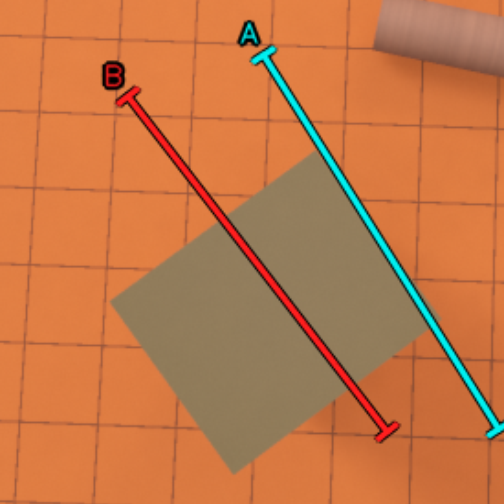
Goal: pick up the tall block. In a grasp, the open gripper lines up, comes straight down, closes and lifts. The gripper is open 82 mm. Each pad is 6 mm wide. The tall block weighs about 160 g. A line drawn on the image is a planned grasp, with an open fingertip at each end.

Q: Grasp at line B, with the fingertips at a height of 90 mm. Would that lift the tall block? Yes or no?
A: Yes
